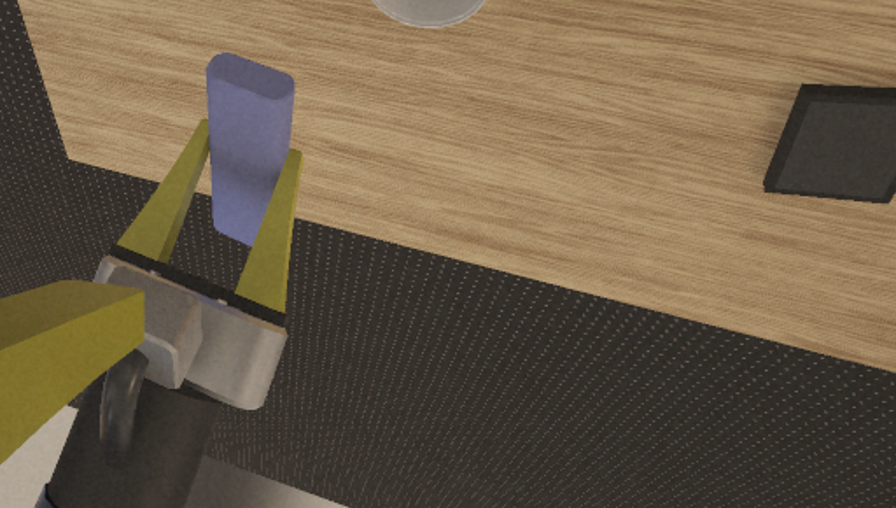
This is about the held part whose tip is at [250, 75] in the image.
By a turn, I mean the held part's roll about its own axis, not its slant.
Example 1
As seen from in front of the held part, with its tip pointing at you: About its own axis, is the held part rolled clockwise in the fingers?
yes

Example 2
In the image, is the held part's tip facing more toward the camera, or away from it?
toward
